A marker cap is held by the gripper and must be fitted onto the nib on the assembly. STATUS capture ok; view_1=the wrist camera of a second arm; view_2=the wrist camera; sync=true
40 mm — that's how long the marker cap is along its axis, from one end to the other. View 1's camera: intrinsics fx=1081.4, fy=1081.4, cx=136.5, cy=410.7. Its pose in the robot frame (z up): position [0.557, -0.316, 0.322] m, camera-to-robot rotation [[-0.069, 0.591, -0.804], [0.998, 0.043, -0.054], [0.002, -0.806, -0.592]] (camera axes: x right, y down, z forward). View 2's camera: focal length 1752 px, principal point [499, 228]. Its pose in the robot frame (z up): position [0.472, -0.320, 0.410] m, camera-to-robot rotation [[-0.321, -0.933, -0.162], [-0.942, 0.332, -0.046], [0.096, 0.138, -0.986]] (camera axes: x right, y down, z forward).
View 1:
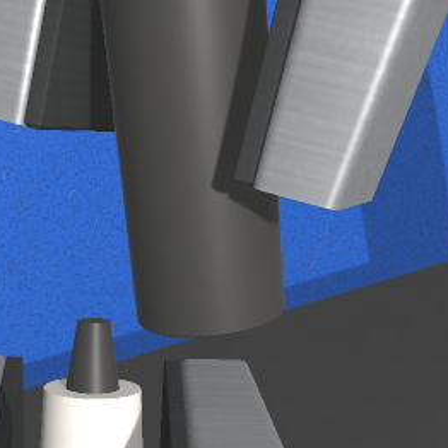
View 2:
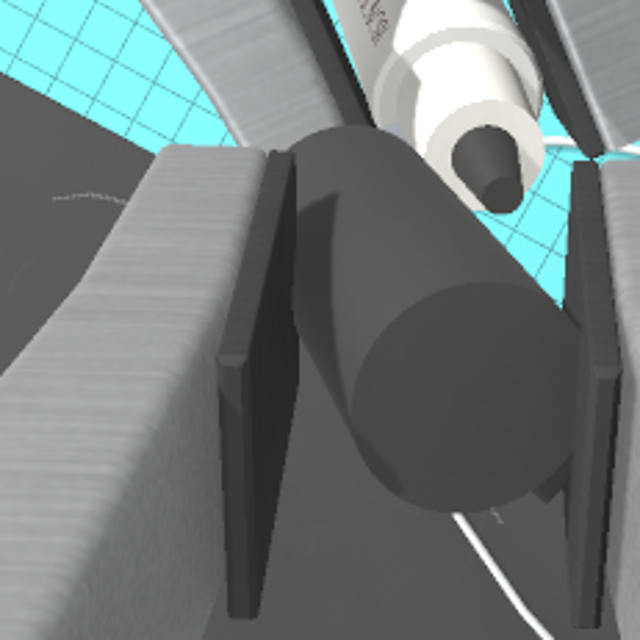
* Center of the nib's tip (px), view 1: [93, 320]
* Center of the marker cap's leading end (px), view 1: [210, 314]
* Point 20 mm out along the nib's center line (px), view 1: [96, 145]
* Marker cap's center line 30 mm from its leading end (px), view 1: [185, 34]
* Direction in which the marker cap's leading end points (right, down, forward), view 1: [0.11, 0.92, 0.38]
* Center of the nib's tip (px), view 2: [503, 196]
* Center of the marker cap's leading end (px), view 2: [346, 216]
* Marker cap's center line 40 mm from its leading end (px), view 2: [473, 397]
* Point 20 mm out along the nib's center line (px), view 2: [556, 311]
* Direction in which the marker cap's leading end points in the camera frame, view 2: [-0.29, -0.31, 0.91]
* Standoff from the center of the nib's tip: 2.0 mm
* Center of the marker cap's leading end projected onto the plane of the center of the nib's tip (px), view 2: [343, 205]
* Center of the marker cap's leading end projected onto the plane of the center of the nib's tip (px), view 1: [209, 331]

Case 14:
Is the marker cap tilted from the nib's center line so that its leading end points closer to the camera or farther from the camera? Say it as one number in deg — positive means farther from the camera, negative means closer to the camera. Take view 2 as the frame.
+8

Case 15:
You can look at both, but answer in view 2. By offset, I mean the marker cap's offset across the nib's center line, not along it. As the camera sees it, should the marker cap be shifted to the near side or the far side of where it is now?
the far side

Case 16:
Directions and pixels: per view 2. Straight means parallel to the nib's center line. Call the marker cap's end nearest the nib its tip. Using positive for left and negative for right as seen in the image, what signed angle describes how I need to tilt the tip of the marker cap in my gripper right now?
-8°

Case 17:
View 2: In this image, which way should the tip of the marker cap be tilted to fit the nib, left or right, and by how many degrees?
Right, 8 degrees
